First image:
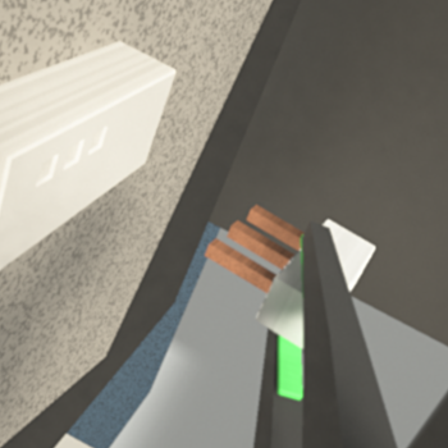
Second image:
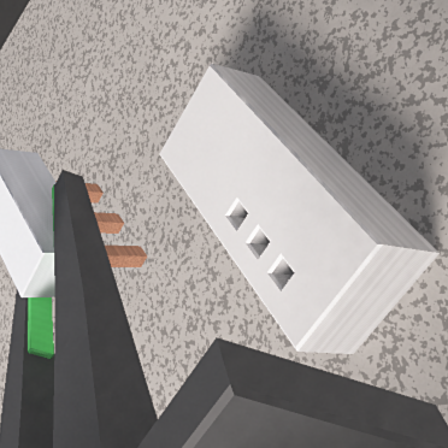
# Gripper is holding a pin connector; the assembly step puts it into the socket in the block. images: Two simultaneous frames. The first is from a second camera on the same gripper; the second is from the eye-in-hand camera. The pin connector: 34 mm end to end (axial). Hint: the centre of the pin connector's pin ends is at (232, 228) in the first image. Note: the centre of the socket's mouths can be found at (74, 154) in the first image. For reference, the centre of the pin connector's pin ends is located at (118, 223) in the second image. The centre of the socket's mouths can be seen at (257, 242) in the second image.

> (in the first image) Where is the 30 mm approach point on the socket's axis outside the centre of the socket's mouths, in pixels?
(176, 208)
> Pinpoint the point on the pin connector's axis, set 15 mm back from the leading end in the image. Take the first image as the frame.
(282, 258)
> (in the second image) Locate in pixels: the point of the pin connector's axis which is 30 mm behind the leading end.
(15, 218)
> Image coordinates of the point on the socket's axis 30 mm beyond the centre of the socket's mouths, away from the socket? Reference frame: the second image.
(171, 230)
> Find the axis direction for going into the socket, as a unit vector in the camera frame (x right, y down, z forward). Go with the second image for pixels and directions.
[0.88, 0.16, 0.46]
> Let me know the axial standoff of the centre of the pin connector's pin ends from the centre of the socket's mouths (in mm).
45.2 mm
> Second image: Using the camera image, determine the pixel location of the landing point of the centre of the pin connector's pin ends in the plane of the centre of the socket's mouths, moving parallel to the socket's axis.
(252, 241)
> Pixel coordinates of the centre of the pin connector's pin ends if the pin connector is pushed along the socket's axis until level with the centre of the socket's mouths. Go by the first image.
(78, 148)
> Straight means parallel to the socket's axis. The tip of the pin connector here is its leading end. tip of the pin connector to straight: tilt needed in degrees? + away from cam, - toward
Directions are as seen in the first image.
-5°
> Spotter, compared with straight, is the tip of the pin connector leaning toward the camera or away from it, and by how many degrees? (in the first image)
Away from the camera, 5°
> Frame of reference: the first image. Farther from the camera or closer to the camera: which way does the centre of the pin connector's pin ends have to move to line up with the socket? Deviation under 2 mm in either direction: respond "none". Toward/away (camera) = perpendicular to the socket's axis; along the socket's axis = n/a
none
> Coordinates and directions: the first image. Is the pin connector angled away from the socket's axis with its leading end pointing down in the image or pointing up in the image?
up
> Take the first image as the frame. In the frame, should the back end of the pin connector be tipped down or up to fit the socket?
up
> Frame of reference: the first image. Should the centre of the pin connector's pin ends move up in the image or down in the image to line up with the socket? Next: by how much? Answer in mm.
down, 2.0 mm
